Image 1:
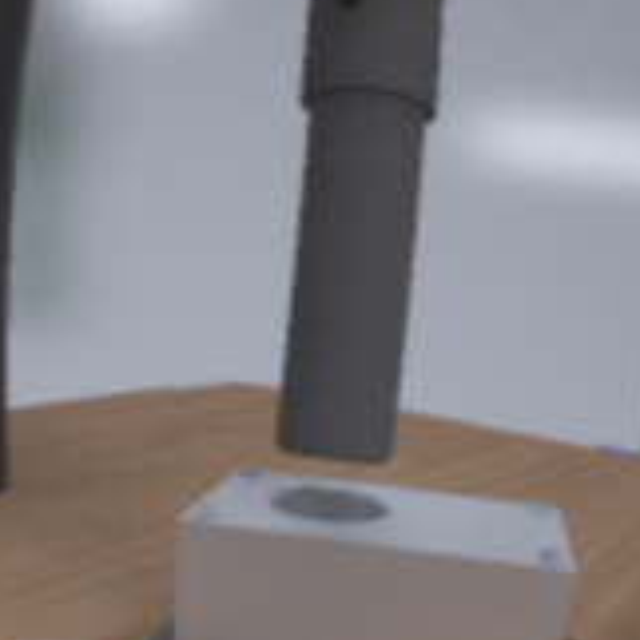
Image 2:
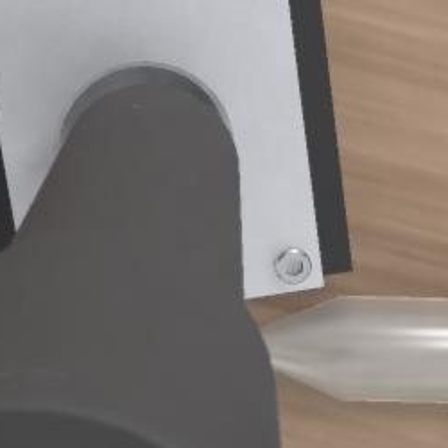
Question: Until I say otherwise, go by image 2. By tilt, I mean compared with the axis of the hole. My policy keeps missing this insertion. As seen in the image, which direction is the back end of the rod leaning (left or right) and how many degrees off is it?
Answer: Left, 9 degrees
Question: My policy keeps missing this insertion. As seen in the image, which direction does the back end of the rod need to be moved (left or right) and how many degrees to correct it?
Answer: Right, 9 degrees
